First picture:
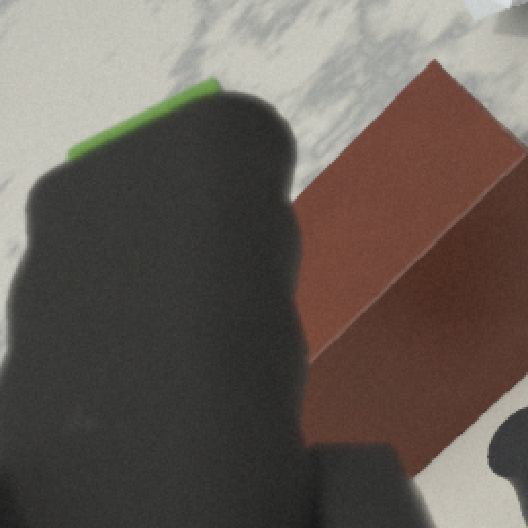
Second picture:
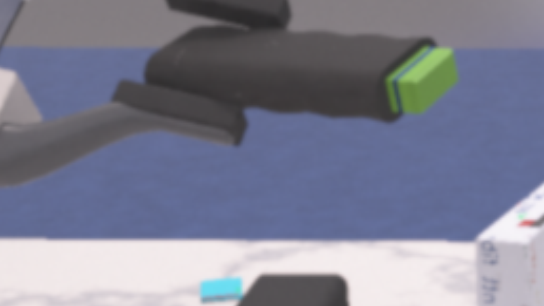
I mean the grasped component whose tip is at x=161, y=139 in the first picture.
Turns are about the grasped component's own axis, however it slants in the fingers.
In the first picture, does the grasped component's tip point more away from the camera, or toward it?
Away
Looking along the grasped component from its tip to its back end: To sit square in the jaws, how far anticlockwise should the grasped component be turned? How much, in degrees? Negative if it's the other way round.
+32
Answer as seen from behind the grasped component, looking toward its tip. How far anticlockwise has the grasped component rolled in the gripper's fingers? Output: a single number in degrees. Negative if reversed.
+32
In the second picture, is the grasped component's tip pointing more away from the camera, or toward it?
Toward
